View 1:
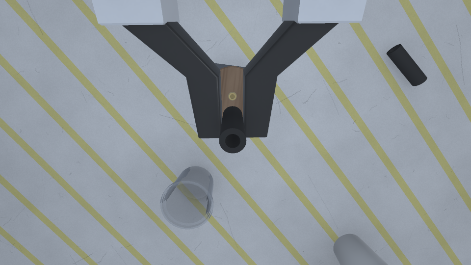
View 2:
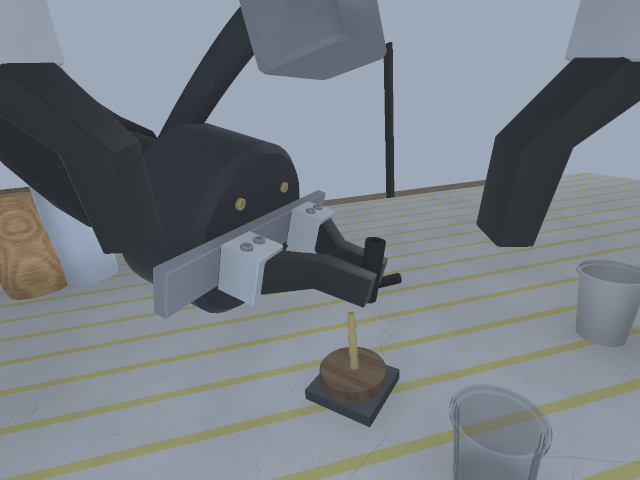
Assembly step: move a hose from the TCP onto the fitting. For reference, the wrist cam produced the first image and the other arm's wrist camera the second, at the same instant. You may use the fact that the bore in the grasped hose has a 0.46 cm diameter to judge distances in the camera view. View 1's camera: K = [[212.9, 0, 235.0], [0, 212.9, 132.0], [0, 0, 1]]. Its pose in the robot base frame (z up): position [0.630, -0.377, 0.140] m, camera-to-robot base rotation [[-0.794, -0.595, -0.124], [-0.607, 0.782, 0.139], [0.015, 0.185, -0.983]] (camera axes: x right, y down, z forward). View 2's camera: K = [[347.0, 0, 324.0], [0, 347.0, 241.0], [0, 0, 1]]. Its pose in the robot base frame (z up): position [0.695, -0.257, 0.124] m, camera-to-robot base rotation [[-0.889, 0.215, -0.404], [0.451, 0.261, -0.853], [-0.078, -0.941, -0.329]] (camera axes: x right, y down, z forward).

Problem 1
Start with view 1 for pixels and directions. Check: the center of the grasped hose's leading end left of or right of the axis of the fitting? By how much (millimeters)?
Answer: right, 0.1 mm
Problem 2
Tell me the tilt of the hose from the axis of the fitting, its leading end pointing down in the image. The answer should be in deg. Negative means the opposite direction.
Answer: -10.2
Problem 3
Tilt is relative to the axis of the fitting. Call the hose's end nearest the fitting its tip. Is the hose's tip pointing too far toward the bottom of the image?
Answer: No
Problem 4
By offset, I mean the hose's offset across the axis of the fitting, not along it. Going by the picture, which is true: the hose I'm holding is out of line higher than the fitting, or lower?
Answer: lower
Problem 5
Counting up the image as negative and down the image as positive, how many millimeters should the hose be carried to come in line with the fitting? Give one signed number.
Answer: -7.7 mm
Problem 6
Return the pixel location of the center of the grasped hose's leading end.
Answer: (232, 115)
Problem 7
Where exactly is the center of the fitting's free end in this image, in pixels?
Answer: (232, 96)
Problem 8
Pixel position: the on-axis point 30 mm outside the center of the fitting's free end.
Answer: (232, 98)
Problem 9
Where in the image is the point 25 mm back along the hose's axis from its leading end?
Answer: (232, 138)
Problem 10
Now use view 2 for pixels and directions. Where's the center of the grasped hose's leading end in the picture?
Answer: (366, 298)
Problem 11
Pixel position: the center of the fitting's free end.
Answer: (351, 313)
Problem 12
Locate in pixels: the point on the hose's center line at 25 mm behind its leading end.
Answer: (374, 245)
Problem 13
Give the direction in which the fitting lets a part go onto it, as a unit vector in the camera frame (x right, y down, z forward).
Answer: [0.08, 0.94, 0.33]
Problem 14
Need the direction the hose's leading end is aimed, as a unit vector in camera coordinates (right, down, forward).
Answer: [-0.08, 0.91, 0.40]
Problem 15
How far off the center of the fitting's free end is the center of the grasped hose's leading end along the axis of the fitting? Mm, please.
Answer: 8.7 mm
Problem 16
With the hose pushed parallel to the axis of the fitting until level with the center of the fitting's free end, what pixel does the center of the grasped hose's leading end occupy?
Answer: (367, 316)
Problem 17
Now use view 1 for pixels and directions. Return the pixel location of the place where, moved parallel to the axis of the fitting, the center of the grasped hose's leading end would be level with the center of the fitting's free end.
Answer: (232, 113)
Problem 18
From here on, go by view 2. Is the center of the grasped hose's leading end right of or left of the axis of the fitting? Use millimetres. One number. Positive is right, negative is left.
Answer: +7.2
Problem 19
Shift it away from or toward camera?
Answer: Away
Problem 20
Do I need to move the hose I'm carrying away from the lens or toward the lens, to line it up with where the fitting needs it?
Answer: I need to move it away from the lens.
